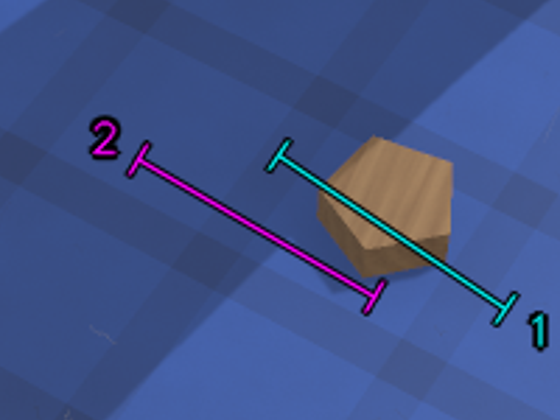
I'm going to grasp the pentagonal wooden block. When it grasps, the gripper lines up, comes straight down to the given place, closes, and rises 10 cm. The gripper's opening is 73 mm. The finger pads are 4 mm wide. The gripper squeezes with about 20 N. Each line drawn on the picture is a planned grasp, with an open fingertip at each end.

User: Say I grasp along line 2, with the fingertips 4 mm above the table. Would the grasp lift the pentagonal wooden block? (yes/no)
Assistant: no
